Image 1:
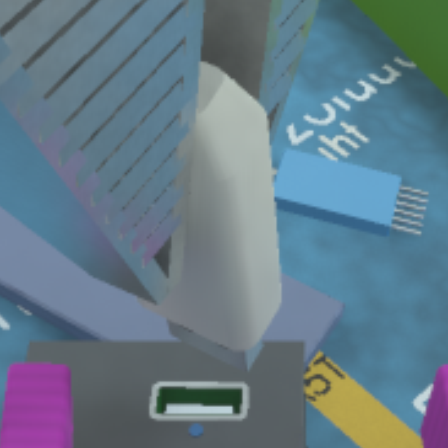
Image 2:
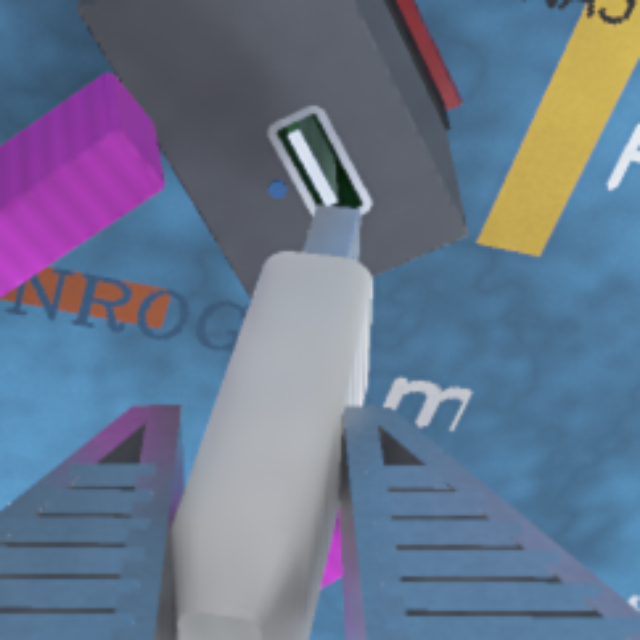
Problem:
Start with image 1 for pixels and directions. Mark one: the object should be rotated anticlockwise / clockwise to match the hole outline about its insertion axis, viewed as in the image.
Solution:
anticlockwise
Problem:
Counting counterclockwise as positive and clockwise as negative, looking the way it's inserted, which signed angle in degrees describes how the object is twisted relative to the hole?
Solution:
-27.7°
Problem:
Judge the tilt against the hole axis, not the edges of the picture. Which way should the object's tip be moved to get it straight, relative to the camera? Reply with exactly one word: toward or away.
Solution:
toward
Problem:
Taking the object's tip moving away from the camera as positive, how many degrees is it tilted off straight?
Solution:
12.0°
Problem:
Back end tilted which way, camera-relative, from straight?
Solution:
Toward the camera.
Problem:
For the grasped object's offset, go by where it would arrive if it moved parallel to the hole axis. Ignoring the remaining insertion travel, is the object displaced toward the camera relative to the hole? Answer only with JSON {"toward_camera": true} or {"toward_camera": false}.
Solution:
{"toward_camera": true}
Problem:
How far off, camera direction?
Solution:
0.7 mm too close to the camera.
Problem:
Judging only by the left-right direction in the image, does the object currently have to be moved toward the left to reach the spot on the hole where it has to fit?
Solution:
Yes
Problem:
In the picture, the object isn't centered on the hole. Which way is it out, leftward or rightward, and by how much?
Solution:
Rightward, 3.4 mm
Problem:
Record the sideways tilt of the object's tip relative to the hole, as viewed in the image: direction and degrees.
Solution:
Right, 1.9°
